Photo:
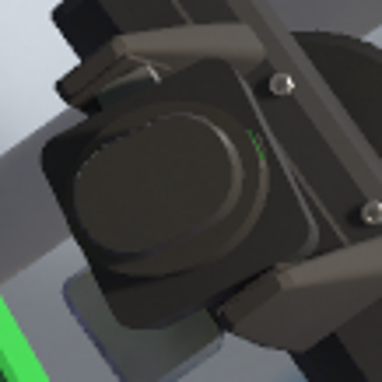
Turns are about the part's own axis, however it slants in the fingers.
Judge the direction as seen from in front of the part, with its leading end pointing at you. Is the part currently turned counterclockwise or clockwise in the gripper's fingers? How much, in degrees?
clockwise, 9°
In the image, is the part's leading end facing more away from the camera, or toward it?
toward
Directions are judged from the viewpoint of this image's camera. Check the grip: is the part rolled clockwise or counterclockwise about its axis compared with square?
clockwise
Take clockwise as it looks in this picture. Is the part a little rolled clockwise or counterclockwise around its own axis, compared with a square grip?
clockwise
